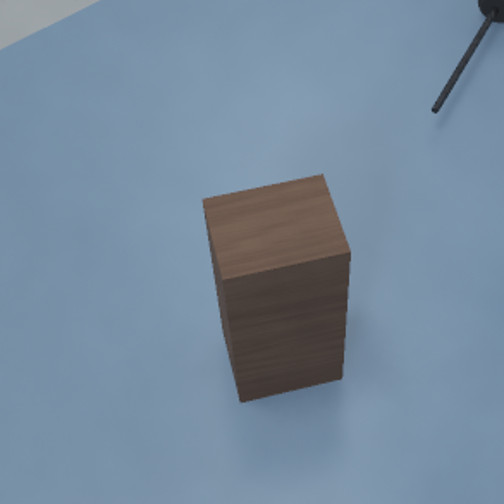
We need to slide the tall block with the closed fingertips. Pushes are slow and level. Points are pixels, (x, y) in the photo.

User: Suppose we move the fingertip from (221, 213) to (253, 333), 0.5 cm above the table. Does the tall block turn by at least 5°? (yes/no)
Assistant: yes
